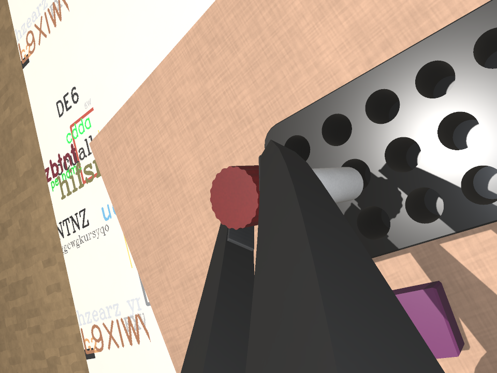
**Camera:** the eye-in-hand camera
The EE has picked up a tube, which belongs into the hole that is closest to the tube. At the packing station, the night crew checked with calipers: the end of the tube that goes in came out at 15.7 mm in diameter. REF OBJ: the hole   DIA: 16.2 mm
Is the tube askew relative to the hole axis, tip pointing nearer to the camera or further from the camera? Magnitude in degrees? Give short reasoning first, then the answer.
Tip at (348, 183)
50 mm back along its center line: (290, 190)
If it were straight, that would be at (294, 188)
The difference has a component of 5.1 px further from the camera
At about 2.37 px/mm, that's 5.1 / 2.37 = 2.2 mm
Its tail end leans asin(2.2 / 50) = 3° that way, so its tip points nearer to the camera
Final answer: nearer, 3 deg

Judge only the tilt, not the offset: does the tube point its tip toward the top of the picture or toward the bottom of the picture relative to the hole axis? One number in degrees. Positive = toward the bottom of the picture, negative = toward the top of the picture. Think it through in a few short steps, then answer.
Tip at (348, 183)
50 mm back along its center line: (290, 190)
If it were straight, that would be at (294, 188)
The difference has a component of 2.3 px toward the bottom of the picture
At about 2.72 px/mm, that's 2.3 / 2.72 = 0.8 mm
Its tail end leans asin(0.8 / 50) = 1° that way, so its tip points toward the top of the picture
Final answer: -1

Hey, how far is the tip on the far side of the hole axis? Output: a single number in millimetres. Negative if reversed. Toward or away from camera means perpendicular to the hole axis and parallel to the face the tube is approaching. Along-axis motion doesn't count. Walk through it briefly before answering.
Tip at (348, 183), hole at (354, 175)
Gap along the axis ≈ 11.6 mm
Pushed straight in, it lands at (357, 182)
Its miss has a component of 2.4 px nearer to the camera
Scale that way ≈ 1.97 px/mm
Offset = 2.4 / 1.97 = 1.2 mm
Final answer: -1.2

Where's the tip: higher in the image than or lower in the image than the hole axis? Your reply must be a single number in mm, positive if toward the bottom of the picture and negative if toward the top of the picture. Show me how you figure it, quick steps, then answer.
Tip at (348, 183), hole at (354, 175)
Gap along the axis ≈ 11.6 mm
Pushed straight in, it lands at (357, 182)
Its miss has a component of 7.8 px toward the bottom of the picture
Scale that way ≈ 2.05 px/mm
Offset = 7.8 / 2.05 = 3.8 mm
Final answer: 3.8
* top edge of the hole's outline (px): (353, 158)
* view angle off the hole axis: 21 deg
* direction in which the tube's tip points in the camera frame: [0.62, -0.06, 0.78]
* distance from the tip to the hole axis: 4.0 mm
